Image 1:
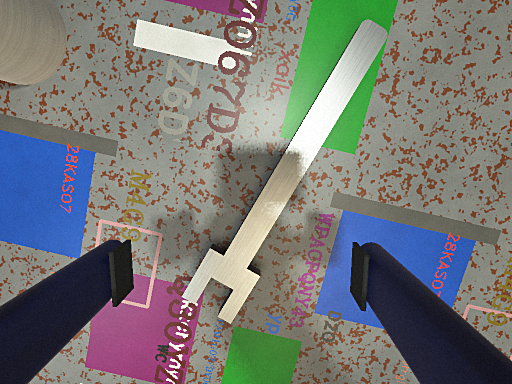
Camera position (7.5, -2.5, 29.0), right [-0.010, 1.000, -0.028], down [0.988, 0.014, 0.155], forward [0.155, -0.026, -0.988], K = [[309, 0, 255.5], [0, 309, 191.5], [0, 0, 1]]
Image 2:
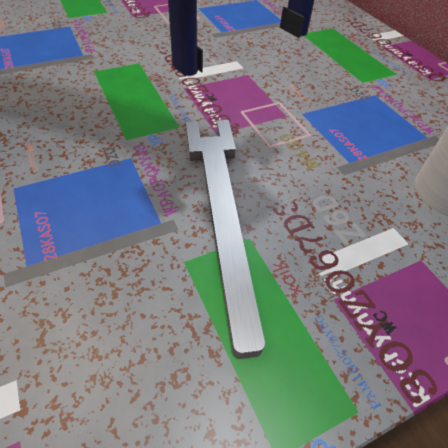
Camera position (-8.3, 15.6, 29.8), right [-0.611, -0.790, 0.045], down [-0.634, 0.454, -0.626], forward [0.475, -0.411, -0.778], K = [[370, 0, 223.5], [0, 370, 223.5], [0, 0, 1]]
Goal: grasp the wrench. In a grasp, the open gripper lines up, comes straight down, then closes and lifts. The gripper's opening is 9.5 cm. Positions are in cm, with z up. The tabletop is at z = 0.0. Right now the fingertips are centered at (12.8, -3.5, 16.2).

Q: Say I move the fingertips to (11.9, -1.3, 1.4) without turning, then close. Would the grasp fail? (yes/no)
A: yes
